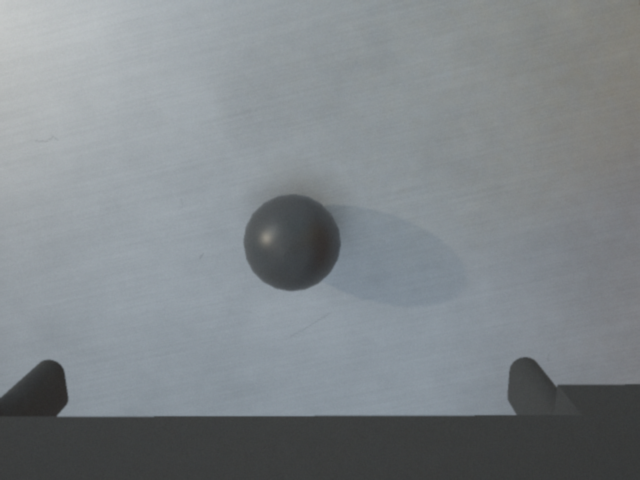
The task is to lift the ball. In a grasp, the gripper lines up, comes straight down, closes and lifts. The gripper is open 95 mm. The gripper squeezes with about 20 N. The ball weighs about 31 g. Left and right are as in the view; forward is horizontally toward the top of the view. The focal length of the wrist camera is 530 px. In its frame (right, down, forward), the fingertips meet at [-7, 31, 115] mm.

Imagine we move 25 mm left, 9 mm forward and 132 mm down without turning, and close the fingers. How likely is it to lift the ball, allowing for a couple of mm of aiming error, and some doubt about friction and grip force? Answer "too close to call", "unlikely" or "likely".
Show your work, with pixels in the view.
Open fingertips: [149, 217] and [357, 215]
Their height above the table: 31 mm
Way in: clear.
The fingers overlap it by 13 mm from their tips.
They meet a corner or a slope.
That's too steep for friction to hold.
Answer: unlikely
